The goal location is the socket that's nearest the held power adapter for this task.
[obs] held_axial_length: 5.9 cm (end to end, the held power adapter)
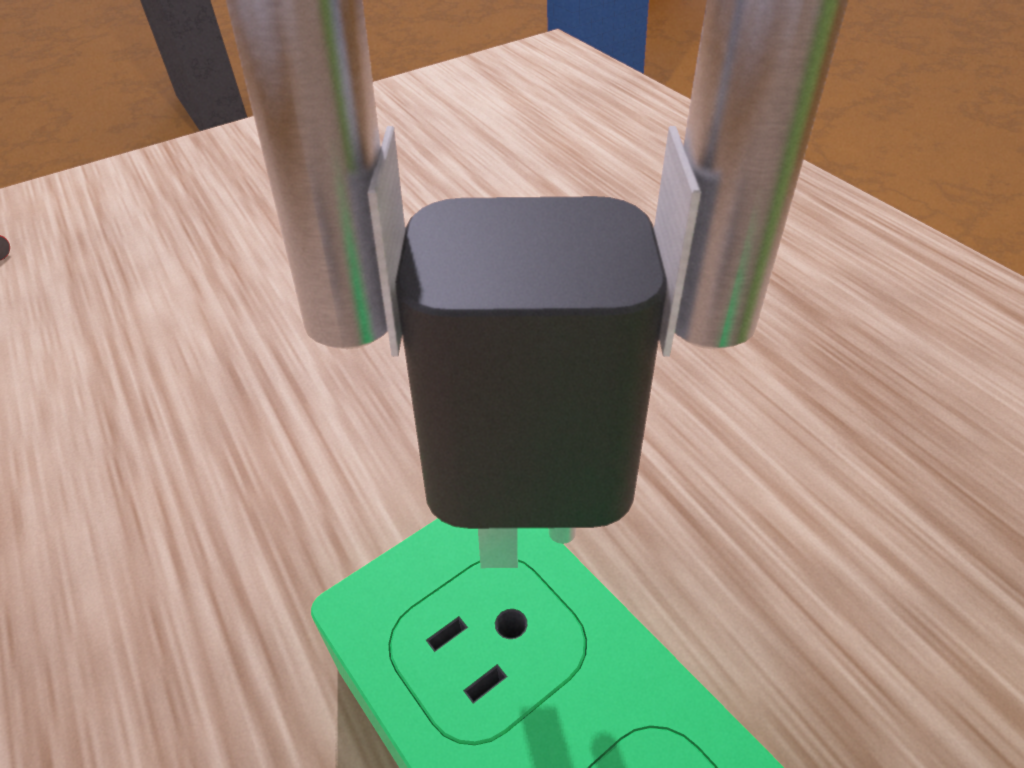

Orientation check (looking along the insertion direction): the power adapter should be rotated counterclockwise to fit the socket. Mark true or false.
True
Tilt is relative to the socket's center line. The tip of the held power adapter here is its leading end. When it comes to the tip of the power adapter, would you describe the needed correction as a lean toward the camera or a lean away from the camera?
Away
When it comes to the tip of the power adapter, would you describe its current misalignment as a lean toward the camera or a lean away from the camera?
Toward
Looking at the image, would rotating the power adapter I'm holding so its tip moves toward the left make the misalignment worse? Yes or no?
Yes
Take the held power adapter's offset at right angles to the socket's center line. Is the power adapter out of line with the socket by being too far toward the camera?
No
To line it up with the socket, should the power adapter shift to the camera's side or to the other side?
the camera's side
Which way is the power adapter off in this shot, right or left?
It's off to the right.
